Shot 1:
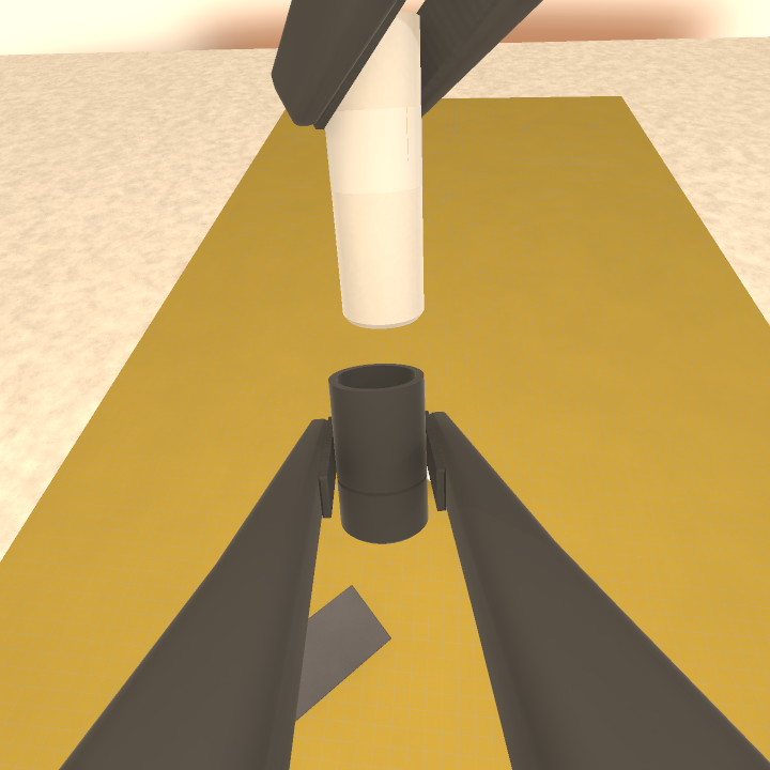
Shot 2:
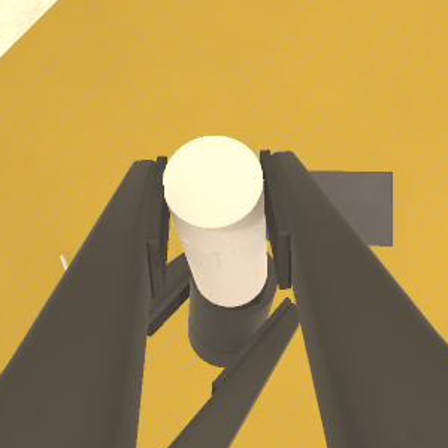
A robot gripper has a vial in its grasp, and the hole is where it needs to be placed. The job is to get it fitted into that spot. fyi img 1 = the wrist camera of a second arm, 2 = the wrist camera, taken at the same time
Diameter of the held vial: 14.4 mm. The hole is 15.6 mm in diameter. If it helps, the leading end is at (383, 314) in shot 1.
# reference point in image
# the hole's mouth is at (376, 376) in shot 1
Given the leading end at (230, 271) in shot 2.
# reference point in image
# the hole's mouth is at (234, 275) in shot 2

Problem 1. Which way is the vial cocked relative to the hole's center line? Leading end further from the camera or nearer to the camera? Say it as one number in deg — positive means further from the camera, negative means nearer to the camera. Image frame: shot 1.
11

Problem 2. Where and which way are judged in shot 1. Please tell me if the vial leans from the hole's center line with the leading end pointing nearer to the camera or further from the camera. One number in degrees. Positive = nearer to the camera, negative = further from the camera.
-11

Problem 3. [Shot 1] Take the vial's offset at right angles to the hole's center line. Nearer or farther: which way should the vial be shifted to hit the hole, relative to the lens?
Farther

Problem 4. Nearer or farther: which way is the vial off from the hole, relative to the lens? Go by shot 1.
Nearer

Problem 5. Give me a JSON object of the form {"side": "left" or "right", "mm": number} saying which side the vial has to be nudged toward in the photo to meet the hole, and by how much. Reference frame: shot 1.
{"side": "left", "mm": 2.0}
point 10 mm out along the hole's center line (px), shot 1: (373, 325)
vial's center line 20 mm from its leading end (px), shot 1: (377, 197)
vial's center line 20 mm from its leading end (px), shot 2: (223, 236)
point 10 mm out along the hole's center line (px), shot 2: (238, 254)
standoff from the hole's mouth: 12.8 mm
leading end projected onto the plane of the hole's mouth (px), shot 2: (226, 297)
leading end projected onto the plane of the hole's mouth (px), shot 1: (387, 383)
